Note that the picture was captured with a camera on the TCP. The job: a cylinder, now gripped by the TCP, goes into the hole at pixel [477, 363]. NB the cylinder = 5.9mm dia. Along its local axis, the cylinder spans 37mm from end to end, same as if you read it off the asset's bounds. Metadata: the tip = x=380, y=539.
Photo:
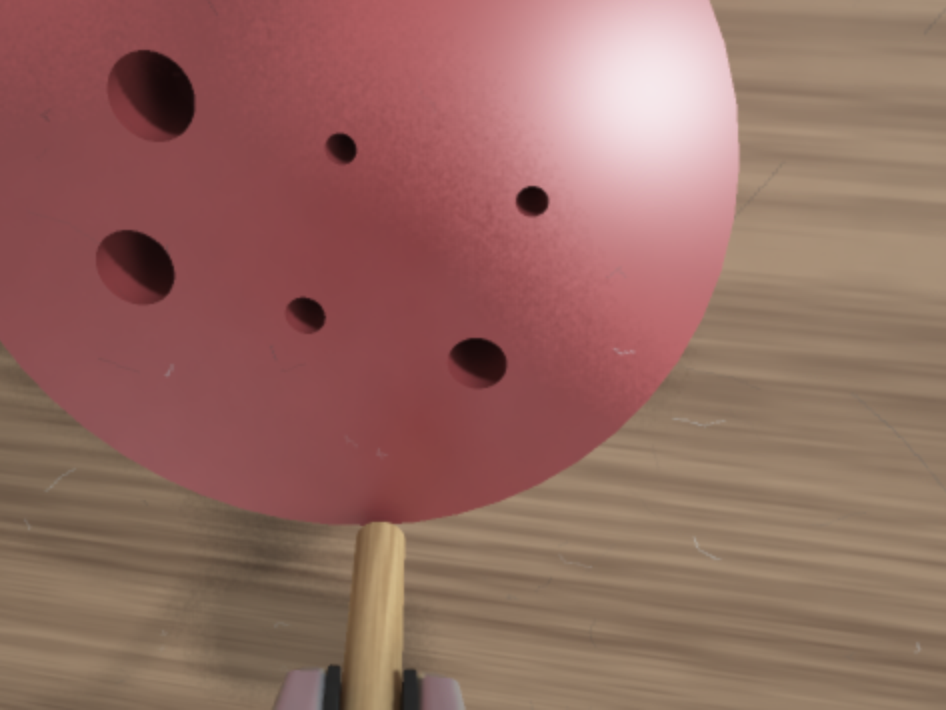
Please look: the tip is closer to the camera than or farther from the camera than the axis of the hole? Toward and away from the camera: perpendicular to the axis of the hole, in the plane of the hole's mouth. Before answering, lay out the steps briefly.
Tip at x=380, y=539, hole at x=477, y=363
Gap along the axis ≈ 1.4 mm
Pushed straight in, it lands at x=382, y=530
Its miss has a component of 179.4 px farther from the camera
Scale that way ≈ 6.99 px/mm
Offset = 179.4 / 6.99 = 25.7 mm
=> Farther

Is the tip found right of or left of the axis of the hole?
Left

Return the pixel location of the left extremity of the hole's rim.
x=447, y=359

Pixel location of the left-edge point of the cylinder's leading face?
x=356, y=537

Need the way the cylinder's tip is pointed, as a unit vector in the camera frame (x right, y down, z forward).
[0.01, -0.42, 0.91]

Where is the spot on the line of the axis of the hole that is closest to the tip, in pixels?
x=476, y=370
